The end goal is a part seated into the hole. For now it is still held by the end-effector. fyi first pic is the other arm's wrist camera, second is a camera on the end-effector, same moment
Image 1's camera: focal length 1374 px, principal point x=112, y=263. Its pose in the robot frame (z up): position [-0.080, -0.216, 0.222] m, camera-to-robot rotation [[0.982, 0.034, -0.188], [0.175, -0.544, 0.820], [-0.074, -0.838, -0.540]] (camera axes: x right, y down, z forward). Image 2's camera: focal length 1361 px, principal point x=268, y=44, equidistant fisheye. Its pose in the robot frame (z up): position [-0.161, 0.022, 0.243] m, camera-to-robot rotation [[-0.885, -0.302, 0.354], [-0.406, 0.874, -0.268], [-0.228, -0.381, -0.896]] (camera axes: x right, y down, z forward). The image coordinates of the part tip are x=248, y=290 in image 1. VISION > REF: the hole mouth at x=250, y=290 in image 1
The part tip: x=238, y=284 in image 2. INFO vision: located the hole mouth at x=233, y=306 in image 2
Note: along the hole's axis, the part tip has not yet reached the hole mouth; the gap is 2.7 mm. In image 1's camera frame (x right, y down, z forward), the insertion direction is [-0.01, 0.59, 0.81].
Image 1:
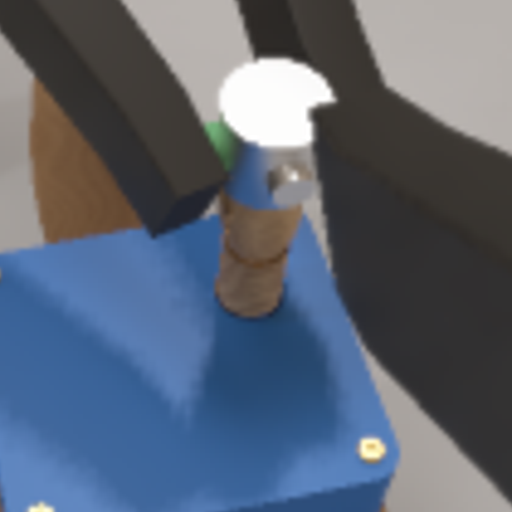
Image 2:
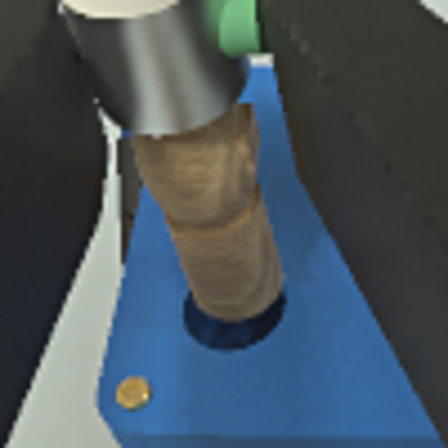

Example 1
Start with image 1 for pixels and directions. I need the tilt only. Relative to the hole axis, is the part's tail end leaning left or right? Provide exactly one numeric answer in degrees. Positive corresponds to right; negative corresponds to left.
0.0
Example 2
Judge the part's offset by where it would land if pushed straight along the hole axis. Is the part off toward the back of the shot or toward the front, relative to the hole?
Toward the front
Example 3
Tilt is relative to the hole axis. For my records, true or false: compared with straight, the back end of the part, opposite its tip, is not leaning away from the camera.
True
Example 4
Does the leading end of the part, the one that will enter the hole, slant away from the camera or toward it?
away
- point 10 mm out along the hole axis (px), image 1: x=254, y=260
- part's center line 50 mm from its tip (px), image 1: x=274, y=126
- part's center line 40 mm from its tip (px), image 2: x=170, y=69
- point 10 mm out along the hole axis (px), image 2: x=216, y=263
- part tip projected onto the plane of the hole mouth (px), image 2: x=242, y=295
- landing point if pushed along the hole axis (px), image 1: x=247, y=298
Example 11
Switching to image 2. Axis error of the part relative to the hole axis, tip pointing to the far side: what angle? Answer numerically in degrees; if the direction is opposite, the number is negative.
-1.7
